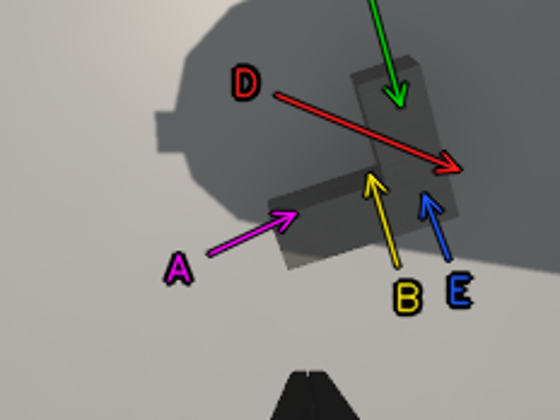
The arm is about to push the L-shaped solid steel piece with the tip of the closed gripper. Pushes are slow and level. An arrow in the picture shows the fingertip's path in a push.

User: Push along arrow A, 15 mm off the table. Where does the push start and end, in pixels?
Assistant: From [209, 253] to [294, 213]

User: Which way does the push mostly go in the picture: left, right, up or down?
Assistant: right

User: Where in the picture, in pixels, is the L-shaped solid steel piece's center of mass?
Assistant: [373, 177]

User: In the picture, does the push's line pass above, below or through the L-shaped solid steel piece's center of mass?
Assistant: Through it

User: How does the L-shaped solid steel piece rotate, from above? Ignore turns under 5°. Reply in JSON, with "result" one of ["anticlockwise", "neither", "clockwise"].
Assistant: {"result": "neither"}
